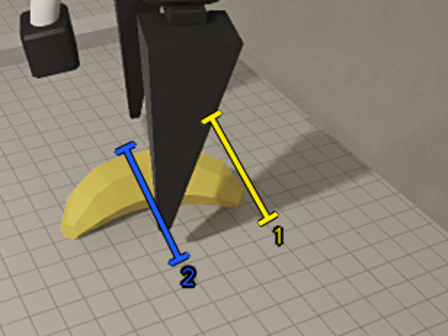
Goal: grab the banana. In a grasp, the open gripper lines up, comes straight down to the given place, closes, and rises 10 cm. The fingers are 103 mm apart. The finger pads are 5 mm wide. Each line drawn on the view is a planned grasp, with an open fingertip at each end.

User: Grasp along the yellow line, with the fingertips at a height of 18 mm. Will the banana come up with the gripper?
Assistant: No.
